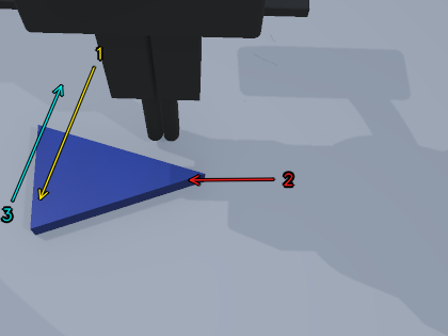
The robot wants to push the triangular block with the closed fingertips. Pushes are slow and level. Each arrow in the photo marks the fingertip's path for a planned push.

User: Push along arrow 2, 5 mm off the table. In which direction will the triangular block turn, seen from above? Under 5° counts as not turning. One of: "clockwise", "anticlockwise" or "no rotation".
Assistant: no rotation
